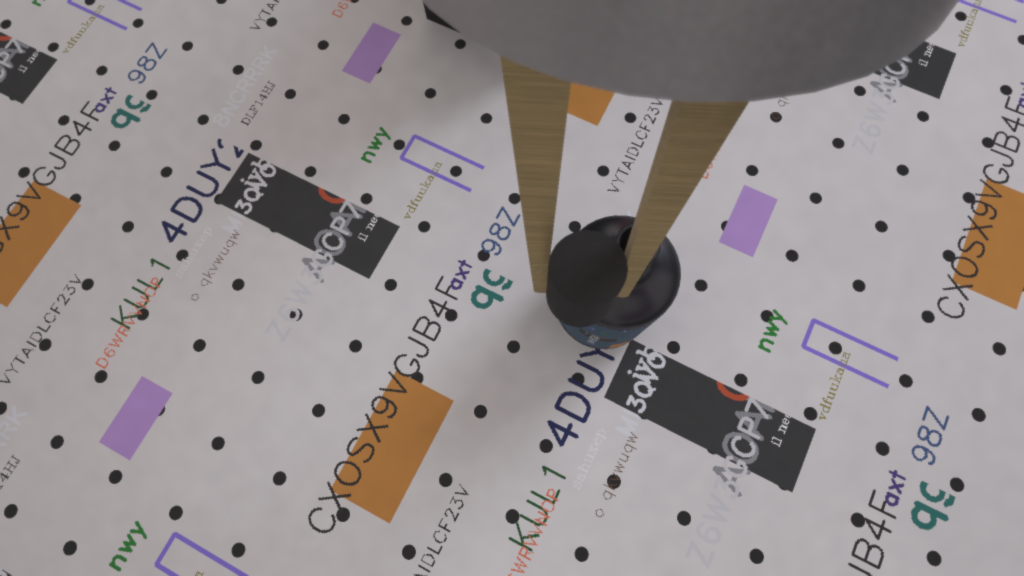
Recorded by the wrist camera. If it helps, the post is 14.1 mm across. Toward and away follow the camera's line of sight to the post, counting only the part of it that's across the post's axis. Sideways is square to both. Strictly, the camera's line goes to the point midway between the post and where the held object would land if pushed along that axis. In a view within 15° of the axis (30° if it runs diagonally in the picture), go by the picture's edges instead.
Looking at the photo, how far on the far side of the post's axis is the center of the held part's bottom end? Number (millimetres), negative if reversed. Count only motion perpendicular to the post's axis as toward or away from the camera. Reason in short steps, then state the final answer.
Lower end at (579, 294), post at (638, 243)
Gap along the axis ≈ 7.1 mm
Pushed straight on, it lands at (577, 300)
Its miss has a component of 78.1 px nearer to the camera
Scale that way ≈ 3.12 px/mm
Offset = 78.1 / 3.12 = 25.0 mm
Final answer: -25.0

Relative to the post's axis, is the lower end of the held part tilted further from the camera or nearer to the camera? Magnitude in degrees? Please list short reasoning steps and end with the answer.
If it were straight, the held part would be seen about 14° from end-on
It's seen about 15° from end-on
Its tail end leans 15 - 14 = 1° further from the camera, so its lower end points nearer to the camera
Final answer: 1° nearer

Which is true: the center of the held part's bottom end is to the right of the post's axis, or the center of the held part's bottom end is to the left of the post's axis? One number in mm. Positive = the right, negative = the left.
-8.3
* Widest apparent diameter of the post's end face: 46 px
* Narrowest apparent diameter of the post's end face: 42 px
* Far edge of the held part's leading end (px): (594, 266)
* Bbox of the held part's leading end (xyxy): [546, 262, 613, 327]
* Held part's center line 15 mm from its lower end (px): (583, 280)
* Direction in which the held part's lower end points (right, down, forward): [0.04, 0.26, 0.96]
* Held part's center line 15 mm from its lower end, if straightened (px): (584, 281)
